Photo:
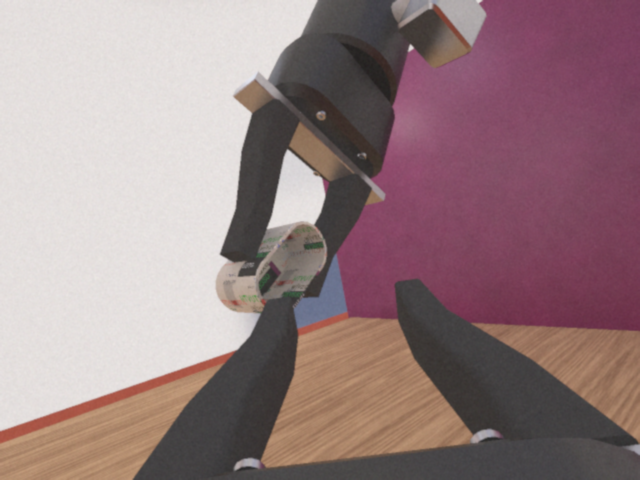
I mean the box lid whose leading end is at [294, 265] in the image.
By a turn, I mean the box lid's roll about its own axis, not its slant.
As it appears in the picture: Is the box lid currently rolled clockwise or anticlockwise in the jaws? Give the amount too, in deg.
19 degrees clockwise
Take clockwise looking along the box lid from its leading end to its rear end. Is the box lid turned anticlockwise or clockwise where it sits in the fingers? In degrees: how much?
19 degrees clockwise
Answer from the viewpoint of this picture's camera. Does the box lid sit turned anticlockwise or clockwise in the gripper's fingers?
Clockwise
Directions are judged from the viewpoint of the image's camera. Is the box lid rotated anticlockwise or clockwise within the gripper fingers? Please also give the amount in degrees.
19 degrees clockwise
